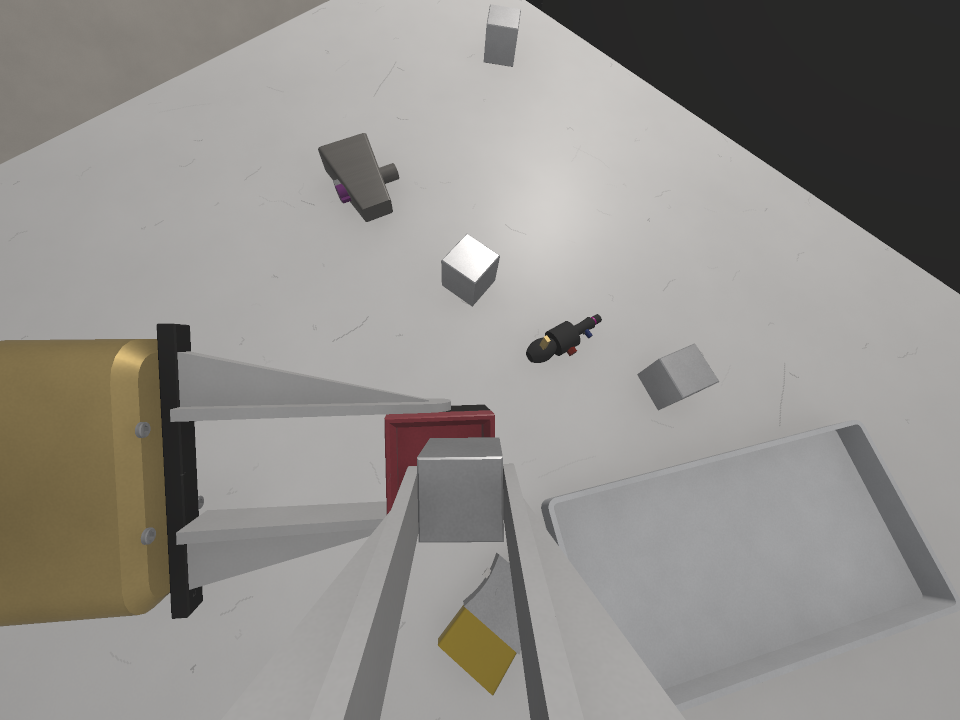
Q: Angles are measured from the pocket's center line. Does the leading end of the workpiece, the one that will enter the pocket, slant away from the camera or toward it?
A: away
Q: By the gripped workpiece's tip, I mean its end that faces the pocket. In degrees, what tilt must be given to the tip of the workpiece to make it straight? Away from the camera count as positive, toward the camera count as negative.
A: -3°
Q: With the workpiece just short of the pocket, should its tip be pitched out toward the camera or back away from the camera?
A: Out toward the camera
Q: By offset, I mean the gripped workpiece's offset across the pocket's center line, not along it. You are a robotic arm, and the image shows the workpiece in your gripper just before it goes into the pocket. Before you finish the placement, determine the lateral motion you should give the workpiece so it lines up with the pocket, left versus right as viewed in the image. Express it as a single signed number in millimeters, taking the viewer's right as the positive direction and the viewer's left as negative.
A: -7.5 mm
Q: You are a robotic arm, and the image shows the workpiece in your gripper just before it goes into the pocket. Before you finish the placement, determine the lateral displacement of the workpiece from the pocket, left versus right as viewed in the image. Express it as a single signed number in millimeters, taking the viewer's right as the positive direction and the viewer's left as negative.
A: +7.5 mm
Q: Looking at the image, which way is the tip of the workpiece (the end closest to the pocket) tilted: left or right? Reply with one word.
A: right
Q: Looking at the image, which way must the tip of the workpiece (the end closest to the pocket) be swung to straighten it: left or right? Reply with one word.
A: left
